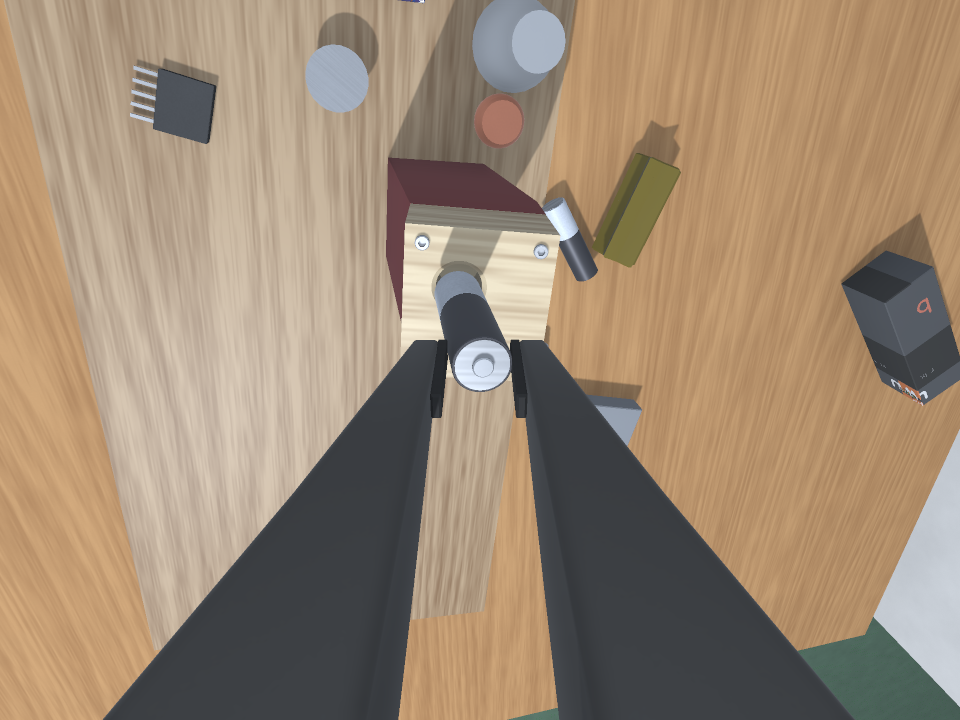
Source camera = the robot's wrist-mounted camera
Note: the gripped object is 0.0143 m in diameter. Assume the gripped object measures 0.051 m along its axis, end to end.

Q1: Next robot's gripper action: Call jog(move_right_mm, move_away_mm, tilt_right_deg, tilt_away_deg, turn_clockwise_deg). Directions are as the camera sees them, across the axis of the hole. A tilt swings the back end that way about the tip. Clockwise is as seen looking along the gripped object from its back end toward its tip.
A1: jog(0.6, 1.3, -6, 1, 0)
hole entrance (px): (459,287)
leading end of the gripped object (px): (457,293)
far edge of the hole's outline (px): (460,309)
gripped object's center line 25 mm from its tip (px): (468,324)
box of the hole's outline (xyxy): [435, 265, 482, 309]
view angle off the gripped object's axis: 20°
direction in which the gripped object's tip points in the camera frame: [-0.15, -0.42, 0.89]
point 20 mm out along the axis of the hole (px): (460,311)
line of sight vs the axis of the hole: 20°
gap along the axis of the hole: 8.5 mm
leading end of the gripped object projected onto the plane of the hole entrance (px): (457,283)
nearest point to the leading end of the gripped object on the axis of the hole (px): (459,296)
